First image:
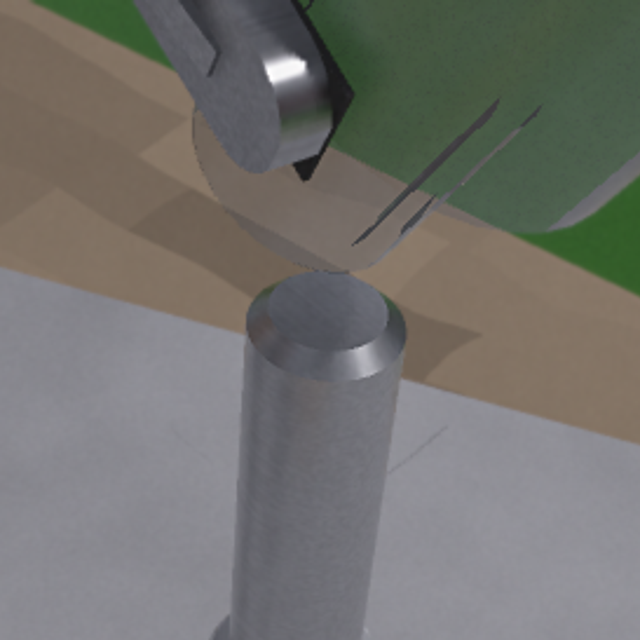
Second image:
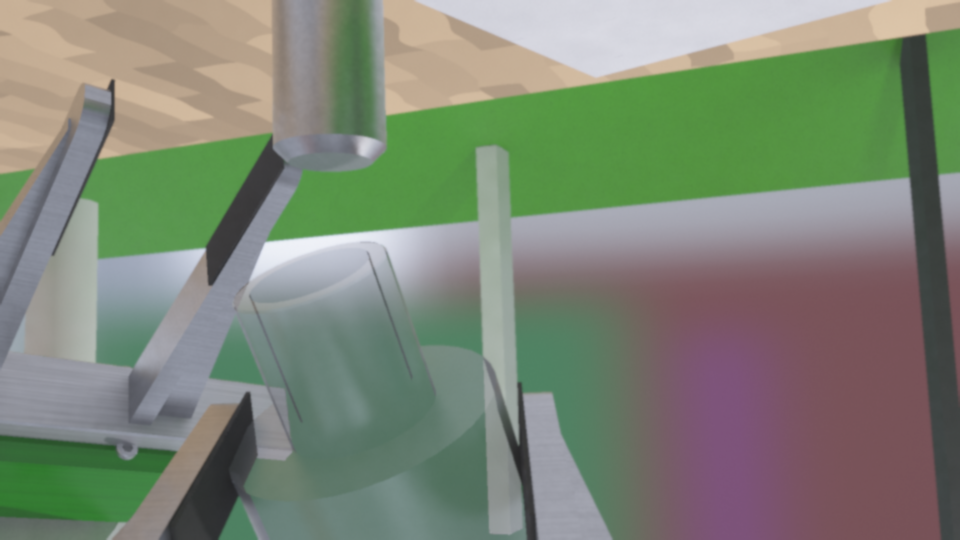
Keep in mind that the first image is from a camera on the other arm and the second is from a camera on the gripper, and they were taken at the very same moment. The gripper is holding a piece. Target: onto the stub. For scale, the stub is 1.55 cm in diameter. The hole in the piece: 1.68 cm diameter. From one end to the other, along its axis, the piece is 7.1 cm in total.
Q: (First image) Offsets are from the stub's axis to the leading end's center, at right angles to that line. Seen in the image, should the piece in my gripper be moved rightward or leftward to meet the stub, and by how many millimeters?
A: Rightward, 3.7 mm
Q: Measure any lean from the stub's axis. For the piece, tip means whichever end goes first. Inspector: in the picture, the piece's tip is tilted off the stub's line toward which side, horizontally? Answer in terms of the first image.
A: Left
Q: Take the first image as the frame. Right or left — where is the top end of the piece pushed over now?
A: It is pushed over to the right.
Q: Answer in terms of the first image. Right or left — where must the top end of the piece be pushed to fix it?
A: It must be pushed to the left.
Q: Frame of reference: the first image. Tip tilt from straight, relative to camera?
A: 13° away from the camera.
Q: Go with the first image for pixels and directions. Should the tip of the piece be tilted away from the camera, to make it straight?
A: No
